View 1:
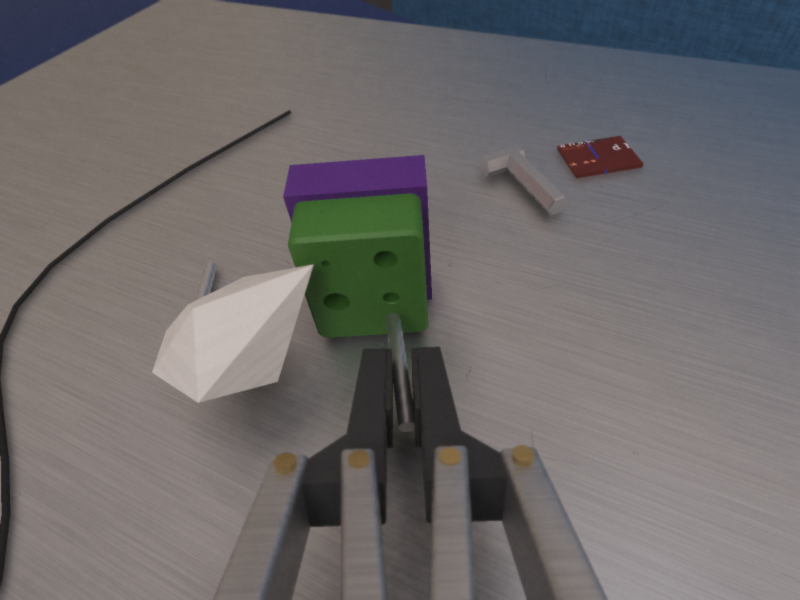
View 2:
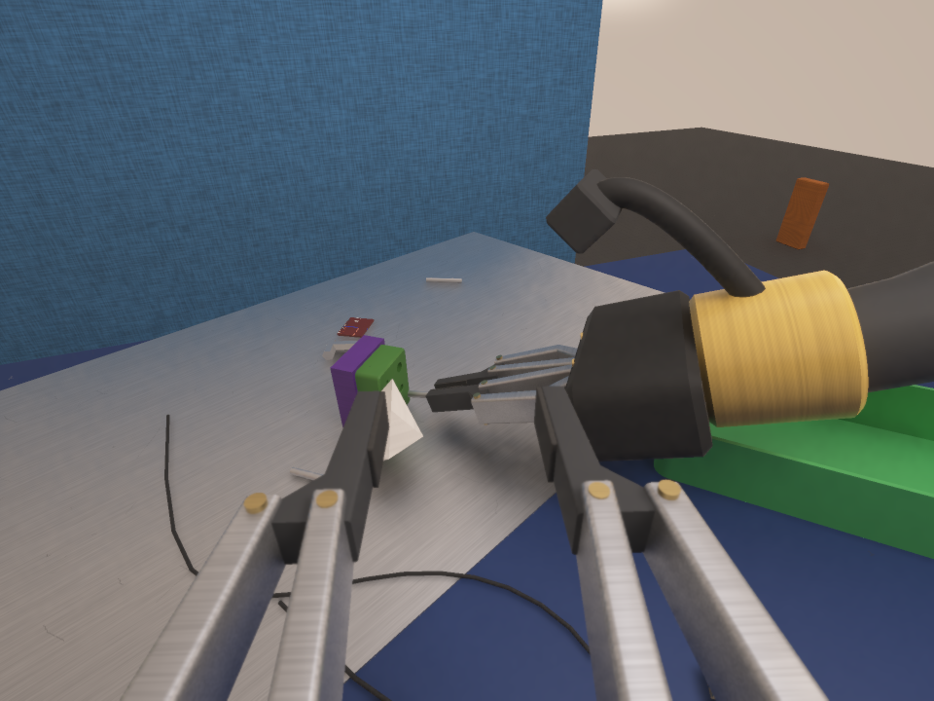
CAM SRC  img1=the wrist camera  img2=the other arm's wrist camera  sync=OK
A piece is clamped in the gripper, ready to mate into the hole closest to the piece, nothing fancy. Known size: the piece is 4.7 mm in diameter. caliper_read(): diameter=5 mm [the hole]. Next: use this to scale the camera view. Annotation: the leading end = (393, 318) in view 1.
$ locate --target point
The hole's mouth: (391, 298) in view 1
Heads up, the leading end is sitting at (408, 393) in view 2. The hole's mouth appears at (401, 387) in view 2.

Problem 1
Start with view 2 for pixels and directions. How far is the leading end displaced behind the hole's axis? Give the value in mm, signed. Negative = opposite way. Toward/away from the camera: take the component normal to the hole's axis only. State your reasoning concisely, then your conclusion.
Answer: View 2: leading end at (408, 393), hole at (401, 387)
View 1: leading end at (393, 318), hole at (391, 298)
Let g be the gap along the axis, d the offset away from view 2's camera, and s the offset downward in view 2
s ≈ 3.0 mm
In view 2 it looks 5.7 mm out along the axis: 0.92 g + 0.4 d = 5.7
In view 1 it looks 0.6 mm across the axis (right is positive): 0.81 d - 0.59 s = 0.6
Solving: g = 4.9 mm, d = 2.9 mm
Final answer: +2.9
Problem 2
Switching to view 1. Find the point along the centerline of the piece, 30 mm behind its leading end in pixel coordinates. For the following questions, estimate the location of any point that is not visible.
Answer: (403, 396)
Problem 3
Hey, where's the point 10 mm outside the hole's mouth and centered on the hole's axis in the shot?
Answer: (391, 323)
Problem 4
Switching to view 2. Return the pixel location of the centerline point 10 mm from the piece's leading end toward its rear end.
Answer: (422, 394)
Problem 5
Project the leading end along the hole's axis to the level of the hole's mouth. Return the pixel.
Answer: (402, 392)
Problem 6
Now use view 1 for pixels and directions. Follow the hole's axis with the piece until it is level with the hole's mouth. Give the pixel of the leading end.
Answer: (392, 306)
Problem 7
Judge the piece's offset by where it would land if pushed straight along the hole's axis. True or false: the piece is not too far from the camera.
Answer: False
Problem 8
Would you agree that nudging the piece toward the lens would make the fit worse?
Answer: No
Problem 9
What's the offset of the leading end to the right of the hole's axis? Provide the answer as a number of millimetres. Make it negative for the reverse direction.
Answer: +0.6
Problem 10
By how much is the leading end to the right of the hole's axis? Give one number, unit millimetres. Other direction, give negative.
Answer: +0.6
